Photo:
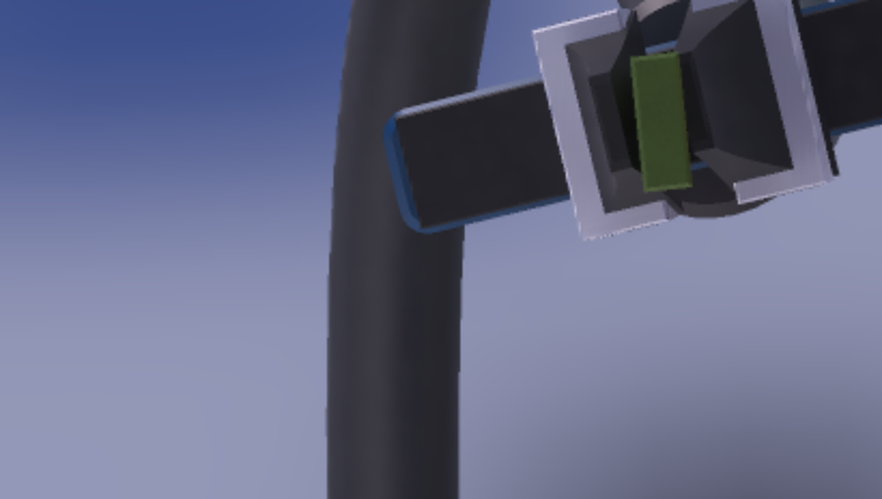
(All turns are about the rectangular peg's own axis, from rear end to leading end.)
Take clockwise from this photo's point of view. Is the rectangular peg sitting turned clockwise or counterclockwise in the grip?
clockwise
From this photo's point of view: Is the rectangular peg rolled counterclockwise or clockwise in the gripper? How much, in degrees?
7° clockwise
